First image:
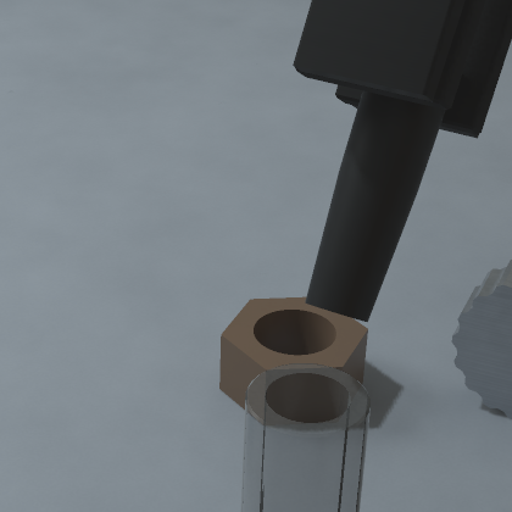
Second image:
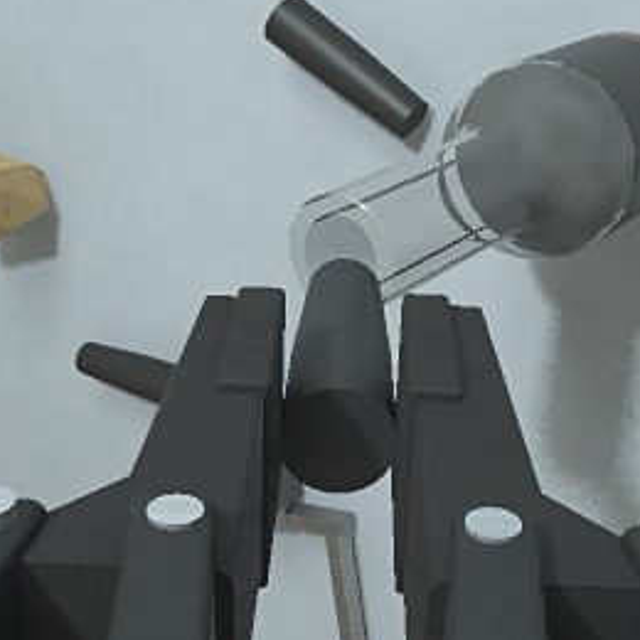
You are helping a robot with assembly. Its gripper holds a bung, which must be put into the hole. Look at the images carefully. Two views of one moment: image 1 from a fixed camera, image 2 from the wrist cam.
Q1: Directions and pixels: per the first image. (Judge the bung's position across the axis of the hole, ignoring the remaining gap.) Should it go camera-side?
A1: Yes.
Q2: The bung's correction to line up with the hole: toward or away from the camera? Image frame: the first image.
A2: Toward
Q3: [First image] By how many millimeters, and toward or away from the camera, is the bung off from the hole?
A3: 8 mm away from the camera.
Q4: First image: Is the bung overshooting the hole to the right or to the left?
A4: right
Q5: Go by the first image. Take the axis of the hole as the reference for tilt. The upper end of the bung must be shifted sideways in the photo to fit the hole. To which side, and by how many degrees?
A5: Left, 13°
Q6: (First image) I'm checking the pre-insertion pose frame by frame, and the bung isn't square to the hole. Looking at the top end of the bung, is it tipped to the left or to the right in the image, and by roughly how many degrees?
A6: To the right, about 13°
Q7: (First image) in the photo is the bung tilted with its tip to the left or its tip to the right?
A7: left
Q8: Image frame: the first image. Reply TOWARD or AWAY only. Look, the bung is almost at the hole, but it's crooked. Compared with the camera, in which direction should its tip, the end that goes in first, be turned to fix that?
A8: AWAY
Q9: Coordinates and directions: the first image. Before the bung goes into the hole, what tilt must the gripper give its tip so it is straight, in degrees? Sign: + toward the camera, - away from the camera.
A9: -31°
